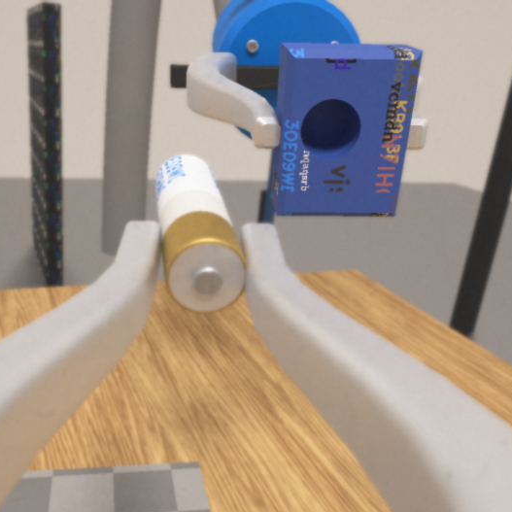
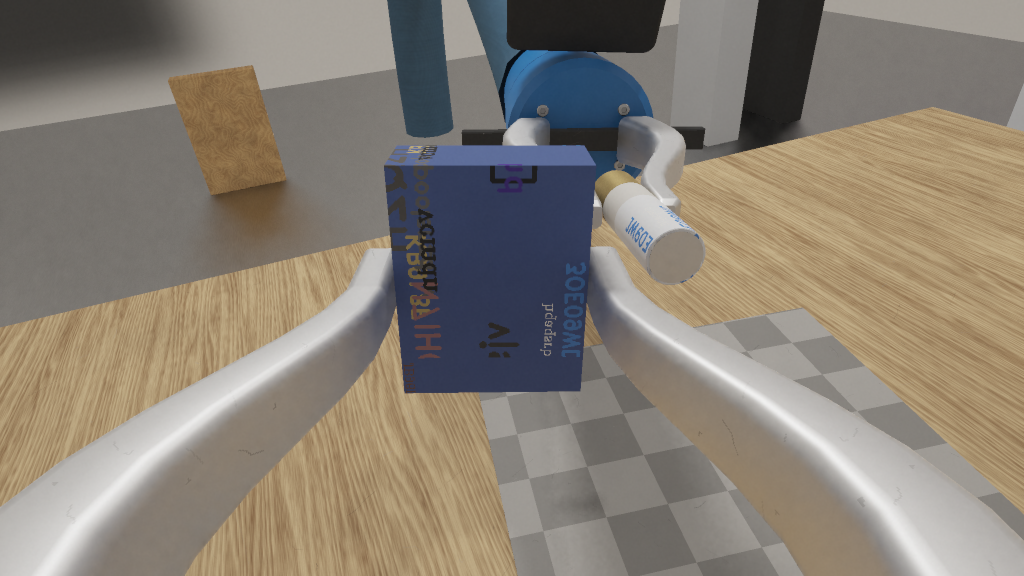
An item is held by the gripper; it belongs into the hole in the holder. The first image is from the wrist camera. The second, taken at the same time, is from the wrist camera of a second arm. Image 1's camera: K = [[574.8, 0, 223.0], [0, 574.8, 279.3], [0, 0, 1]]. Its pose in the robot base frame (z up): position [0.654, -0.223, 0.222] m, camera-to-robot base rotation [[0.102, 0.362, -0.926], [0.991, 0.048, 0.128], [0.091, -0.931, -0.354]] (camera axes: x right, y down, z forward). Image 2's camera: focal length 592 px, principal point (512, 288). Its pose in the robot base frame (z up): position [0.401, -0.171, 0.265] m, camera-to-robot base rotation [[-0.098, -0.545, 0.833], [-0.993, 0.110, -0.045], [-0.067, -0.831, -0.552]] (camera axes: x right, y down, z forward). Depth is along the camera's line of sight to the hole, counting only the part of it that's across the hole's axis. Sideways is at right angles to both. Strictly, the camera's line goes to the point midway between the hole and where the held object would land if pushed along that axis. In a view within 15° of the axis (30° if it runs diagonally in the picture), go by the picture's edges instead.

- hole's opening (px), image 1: (330, 130)
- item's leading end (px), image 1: (184, 183)
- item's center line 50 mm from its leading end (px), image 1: (207, 278)
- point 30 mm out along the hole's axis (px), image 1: (357, 163)
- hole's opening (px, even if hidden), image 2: (514, 241)
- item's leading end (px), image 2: (676, 257)
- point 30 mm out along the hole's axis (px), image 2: (510, 195)
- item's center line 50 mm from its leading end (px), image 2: (613, 192)
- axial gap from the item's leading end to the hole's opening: 14.2 mm
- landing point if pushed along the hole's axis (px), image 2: (695, 285)
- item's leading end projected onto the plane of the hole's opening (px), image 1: (186, 166)

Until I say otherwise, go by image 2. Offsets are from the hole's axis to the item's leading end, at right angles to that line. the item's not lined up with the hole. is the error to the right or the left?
to the right

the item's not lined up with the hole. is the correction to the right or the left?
to the left

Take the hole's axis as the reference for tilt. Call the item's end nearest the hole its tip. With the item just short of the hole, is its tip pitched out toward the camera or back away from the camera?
Back away from the camera

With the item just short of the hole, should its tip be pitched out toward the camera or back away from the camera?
Out toward the camera

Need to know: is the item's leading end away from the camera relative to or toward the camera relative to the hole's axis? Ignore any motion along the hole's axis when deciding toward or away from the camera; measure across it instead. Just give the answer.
away

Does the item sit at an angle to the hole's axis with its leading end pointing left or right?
right

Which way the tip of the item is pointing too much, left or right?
It points too much to the right.

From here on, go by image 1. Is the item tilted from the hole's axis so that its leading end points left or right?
left

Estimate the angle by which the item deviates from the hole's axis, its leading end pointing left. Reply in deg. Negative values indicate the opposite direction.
6

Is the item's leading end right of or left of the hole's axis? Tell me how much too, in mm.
left, 38.8 mm

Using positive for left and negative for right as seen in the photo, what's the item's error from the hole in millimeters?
+38.8 mm
